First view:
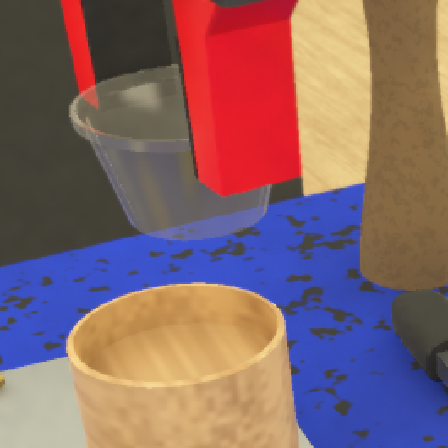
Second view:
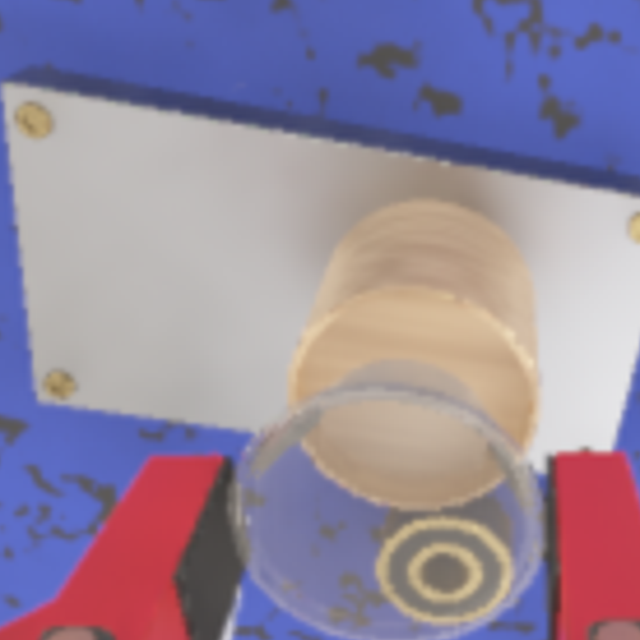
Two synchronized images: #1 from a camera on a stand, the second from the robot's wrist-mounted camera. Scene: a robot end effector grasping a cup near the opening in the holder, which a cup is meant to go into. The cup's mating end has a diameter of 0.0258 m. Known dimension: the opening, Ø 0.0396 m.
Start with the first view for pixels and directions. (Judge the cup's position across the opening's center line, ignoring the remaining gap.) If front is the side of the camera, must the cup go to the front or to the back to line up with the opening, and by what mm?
To the front, 2.2 mm.

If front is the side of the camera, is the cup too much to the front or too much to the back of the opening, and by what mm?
Too much to the back, 2.2 mm.

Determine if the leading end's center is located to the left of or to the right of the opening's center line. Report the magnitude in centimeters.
0.76 cm right
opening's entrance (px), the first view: (177, 331)
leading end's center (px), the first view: (199, 211)
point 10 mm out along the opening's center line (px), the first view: (169, 286)
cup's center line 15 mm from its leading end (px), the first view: (188, 137)
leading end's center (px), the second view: (403, 439)
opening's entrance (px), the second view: (414, 407)
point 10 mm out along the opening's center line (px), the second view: (409, 437)
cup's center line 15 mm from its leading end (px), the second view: (394, 497)
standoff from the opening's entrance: 2.40 cm
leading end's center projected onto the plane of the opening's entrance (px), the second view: (416, 365)
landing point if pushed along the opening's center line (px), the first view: (215, 321)
